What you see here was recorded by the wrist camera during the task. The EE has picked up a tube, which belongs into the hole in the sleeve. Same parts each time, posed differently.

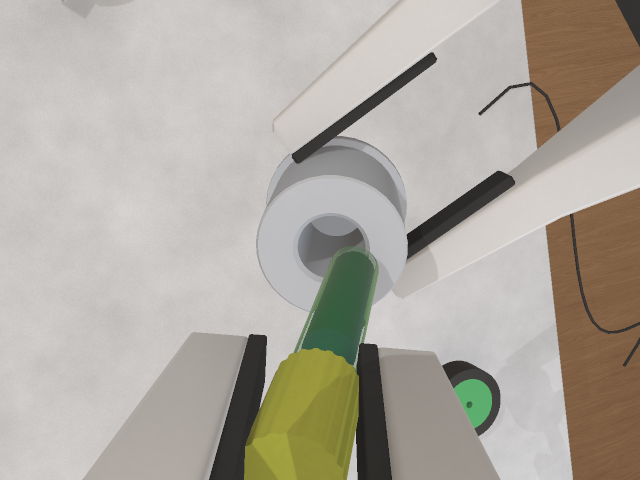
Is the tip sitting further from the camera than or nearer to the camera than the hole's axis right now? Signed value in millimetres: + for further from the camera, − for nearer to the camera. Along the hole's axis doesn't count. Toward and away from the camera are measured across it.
+1.8
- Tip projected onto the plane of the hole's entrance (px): (354, 260)

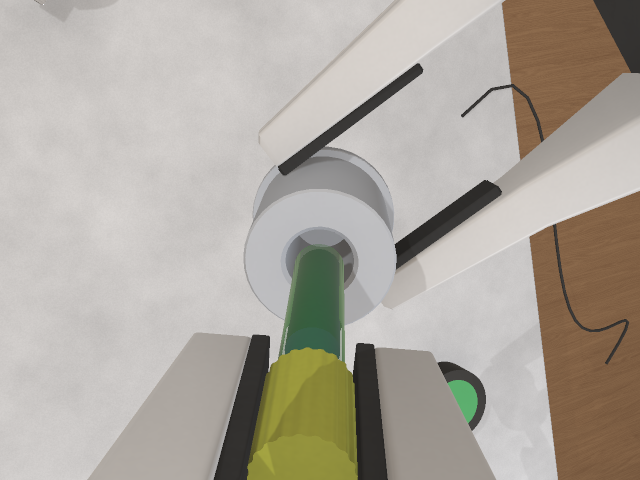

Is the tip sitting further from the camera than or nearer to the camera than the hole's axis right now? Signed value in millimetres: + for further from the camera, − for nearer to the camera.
0.0

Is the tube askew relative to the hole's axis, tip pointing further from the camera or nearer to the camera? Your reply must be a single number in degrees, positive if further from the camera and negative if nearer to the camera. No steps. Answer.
0
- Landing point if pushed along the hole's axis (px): (319, 263)

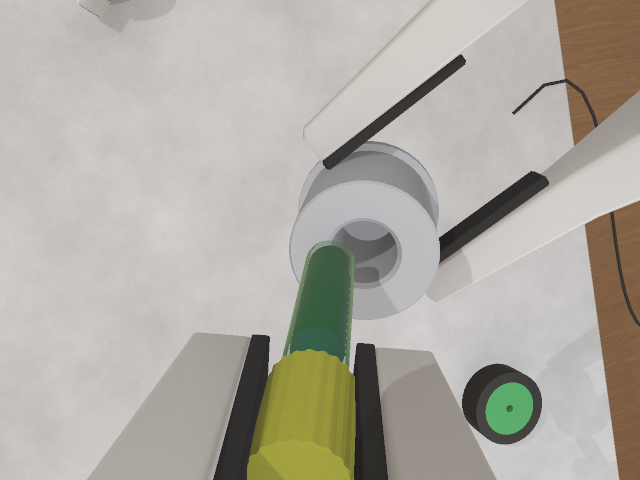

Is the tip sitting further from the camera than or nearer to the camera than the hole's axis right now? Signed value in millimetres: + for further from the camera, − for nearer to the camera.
+0.8

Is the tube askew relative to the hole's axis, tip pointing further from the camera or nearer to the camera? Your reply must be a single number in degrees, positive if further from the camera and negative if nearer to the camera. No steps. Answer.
-1
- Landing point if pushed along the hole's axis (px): (332, 253)

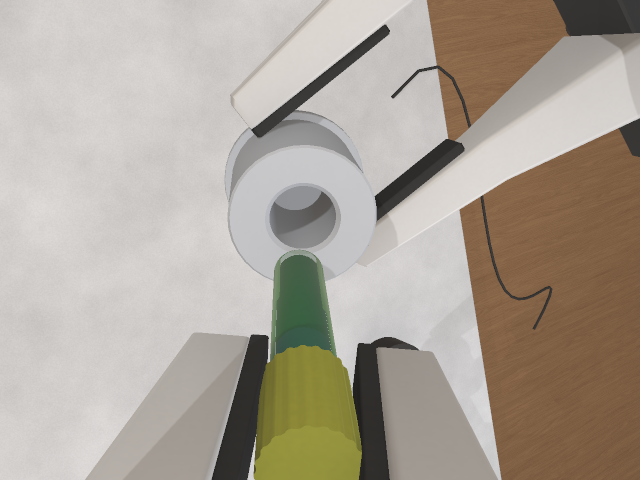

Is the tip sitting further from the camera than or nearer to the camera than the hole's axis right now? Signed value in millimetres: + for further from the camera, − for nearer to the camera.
+6.8

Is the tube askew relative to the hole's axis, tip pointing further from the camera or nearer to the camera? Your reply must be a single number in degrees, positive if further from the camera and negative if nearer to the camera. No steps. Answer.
+3
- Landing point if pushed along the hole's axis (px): (296, 257)

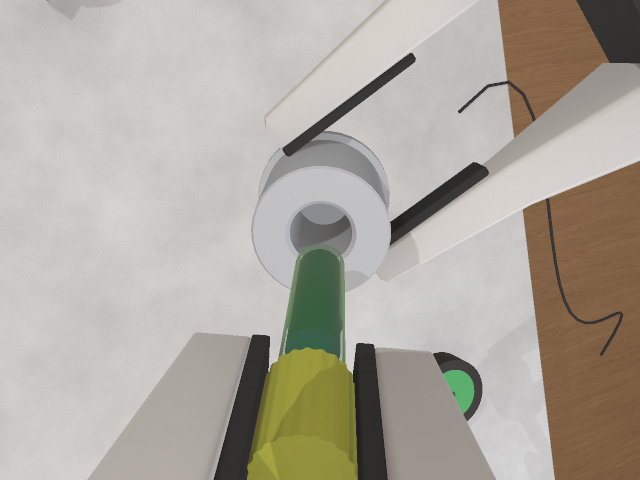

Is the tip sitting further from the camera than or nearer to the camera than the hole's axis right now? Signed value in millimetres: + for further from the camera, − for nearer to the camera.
+1.0

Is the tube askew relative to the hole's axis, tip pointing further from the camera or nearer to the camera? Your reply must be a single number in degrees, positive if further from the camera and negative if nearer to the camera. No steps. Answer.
0
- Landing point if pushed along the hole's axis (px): (322, 239)
